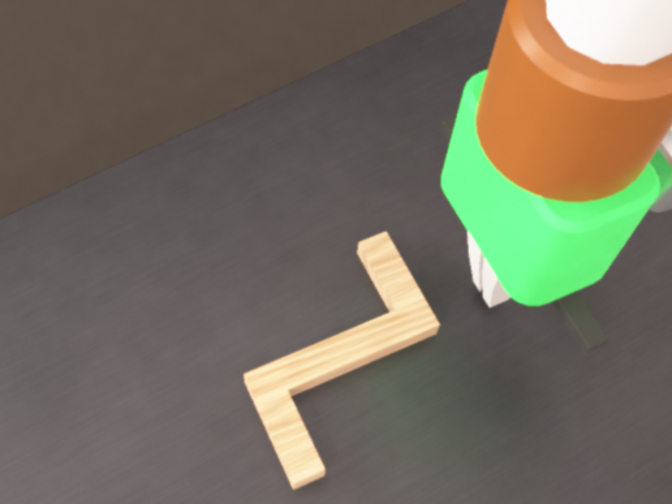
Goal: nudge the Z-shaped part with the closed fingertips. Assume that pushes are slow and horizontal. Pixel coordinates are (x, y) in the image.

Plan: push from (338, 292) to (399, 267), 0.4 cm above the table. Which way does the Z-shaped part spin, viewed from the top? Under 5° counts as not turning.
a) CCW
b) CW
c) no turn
b
